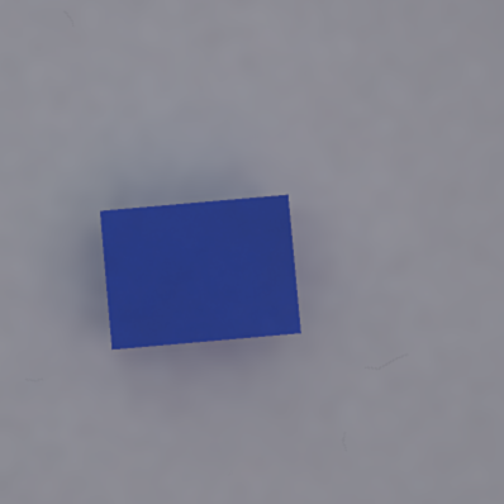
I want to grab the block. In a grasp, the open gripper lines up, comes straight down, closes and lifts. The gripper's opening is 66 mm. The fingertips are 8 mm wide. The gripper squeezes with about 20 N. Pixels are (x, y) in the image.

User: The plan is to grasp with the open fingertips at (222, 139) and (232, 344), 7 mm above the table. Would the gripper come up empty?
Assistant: No
